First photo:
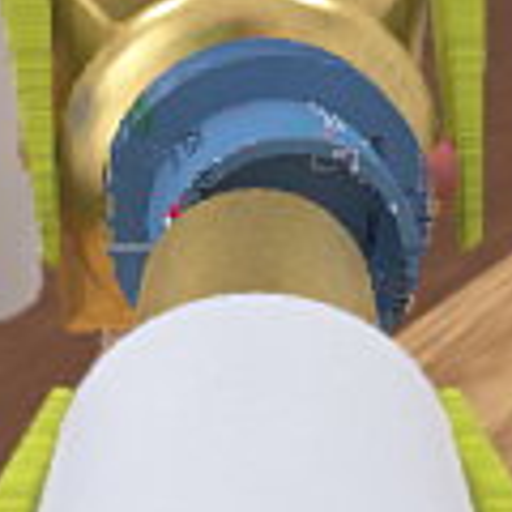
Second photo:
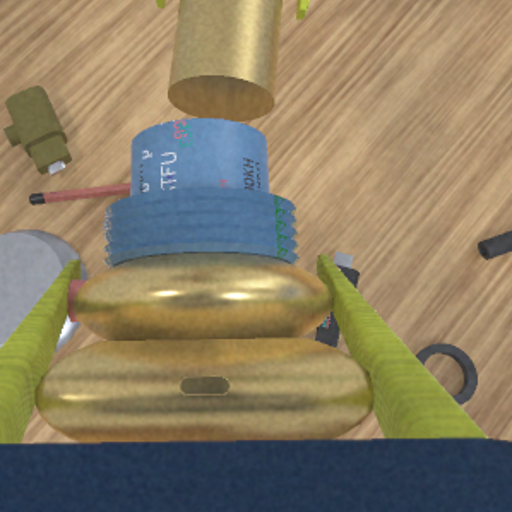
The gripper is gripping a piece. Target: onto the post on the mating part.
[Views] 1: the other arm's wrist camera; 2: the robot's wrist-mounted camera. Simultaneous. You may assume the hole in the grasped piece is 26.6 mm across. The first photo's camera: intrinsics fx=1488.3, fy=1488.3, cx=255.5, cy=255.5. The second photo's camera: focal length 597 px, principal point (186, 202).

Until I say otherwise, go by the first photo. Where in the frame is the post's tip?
(255, 299)

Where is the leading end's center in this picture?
(289, 264)

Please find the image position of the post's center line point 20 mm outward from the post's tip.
(255, 238)

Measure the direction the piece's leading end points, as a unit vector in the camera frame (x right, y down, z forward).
[0.13, 0.34, -0.93]

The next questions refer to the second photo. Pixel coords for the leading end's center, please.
(198, 145)

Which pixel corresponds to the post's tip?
(220, 100)

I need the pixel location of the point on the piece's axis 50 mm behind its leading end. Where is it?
(203, 373)

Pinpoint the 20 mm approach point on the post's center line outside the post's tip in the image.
(212, 182)

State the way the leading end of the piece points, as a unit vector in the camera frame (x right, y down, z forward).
[-0.01, -0.96, 0.27]

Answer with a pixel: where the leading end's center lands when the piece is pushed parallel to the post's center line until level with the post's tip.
(204, 99)

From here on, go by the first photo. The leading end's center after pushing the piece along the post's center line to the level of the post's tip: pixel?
(292, 300)

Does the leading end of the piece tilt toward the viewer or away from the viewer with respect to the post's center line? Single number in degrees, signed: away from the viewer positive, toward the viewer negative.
0.7

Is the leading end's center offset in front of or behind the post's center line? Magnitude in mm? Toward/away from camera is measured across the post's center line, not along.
behind, 0.3 mm

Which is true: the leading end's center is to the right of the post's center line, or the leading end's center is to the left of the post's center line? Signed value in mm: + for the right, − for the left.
3.9

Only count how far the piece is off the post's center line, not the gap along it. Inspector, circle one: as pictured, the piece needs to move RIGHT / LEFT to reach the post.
Left
